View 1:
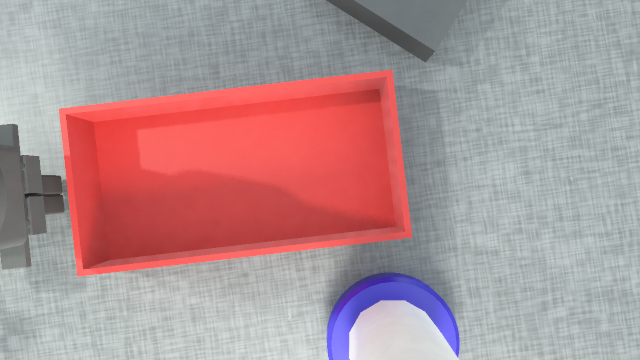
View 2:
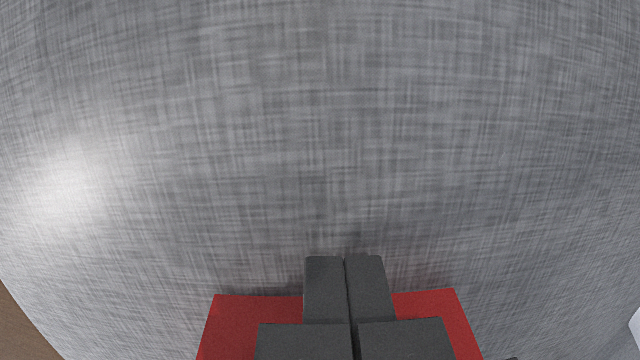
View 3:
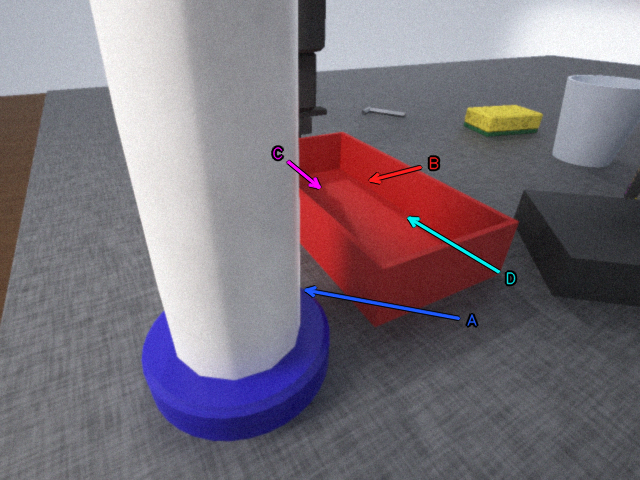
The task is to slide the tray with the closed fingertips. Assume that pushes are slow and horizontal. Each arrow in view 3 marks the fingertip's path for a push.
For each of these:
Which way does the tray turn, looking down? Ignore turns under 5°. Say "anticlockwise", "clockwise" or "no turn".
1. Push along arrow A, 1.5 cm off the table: clockwise
